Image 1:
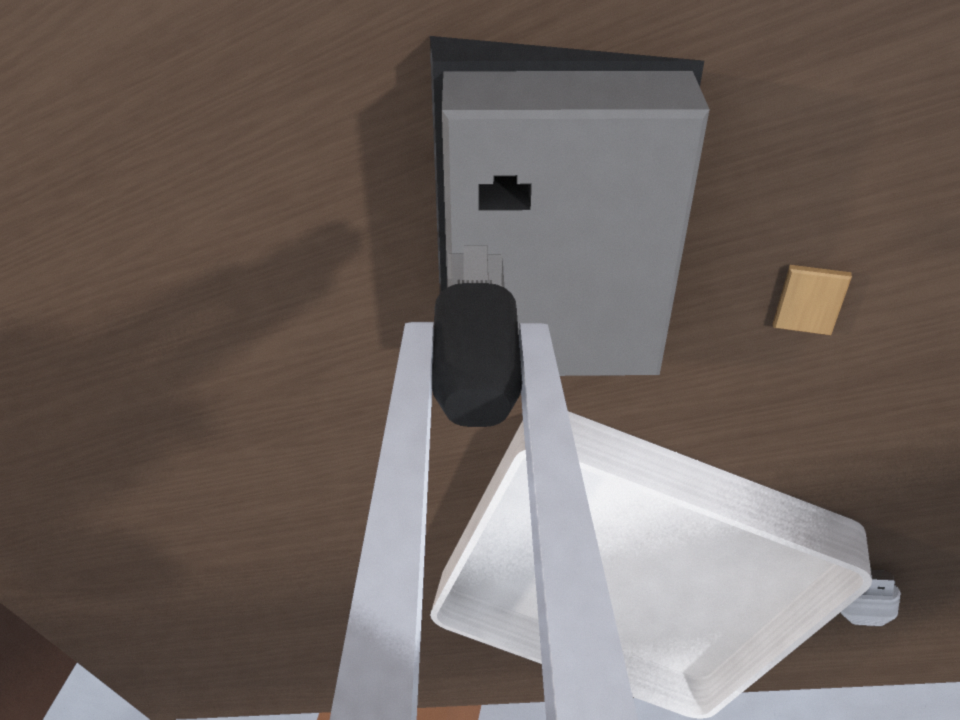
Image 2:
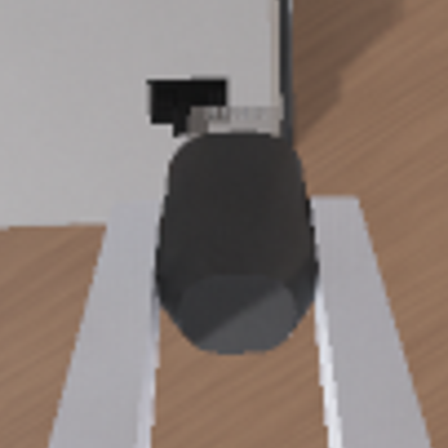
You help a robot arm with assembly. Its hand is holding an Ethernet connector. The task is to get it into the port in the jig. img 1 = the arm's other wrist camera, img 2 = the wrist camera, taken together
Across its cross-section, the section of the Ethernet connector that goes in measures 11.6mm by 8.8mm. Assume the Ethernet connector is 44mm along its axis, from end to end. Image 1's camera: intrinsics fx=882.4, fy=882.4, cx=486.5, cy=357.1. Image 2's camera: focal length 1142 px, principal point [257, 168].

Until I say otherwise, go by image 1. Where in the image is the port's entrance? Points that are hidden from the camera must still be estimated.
[504, 197]

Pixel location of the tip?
[474, 266]

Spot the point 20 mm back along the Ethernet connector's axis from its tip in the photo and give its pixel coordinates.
[475, 323]

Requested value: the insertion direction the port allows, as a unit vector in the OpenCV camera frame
[-0.02, -0.67, 0.74]

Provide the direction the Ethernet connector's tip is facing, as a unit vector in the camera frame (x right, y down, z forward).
[-0.02, -0.64, 0.76]

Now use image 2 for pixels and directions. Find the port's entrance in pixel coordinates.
[188, 100]

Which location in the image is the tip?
[235, 128]

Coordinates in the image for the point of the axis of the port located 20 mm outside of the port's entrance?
[183, 153]

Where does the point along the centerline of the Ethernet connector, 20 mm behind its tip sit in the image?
[236, 198]

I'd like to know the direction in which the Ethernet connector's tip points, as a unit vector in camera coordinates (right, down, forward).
[-0.02, -0.44, 0.90]

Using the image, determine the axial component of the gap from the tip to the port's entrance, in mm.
21.3

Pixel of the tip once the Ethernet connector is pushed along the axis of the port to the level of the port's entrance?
[234, 75]

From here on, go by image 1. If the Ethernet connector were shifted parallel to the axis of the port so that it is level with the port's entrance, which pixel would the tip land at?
[474, 211]

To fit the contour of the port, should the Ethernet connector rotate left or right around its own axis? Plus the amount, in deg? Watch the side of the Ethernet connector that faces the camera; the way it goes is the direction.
1° left

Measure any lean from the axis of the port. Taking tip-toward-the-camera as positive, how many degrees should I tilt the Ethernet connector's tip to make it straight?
2 degrees

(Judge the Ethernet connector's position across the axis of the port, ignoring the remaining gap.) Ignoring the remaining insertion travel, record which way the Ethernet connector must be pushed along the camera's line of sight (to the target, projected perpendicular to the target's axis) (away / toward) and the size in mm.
Toward, 3.6 mm

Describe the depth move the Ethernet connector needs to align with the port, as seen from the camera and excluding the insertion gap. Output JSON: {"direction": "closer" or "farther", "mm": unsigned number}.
{"direction": "closer", "mm": 3.6}

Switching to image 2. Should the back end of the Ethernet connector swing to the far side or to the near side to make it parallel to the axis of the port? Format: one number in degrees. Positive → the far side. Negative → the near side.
-2

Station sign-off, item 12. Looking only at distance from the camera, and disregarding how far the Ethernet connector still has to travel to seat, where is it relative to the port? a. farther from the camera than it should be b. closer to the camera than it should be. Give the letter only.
b

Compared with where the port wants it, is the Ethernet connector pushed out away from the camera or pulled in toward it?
Pulled in
